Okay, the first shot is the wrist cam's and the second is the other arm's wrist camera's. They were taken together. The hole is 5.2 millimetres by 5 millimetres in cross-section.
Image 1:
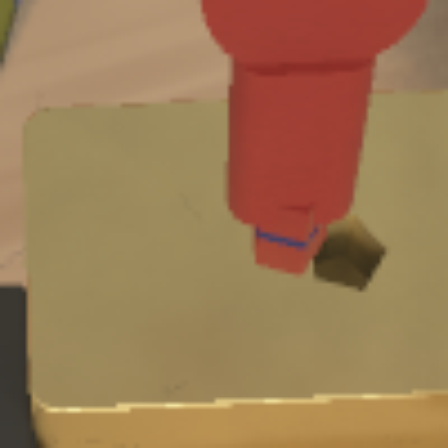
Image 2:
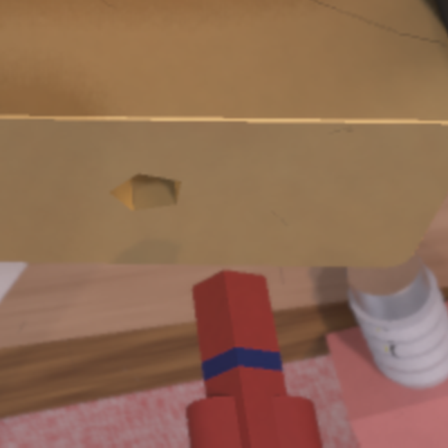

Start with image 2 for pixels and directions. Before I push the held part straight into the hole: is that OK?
No. Shift the held part 4.9 mm left and 1.1 mm away from the camera. Then slide it straight in.
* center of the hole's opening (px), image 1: [345, 252]
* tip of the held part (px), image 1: [285, 241]
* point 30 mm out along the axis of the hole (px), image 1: [394, 50]
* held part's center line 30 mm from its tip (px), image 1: [306, 22]
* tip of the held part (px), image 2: [230, 285]
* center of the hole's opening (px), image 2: [147, 192]
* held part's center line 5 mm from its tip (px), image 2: [242, 365]
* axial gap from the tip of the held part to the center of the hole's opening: 7.4 mm
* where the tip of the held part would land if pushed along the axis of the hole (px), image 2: [216, 180]
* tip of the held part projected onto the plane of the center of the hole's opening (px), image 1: [278, 282]
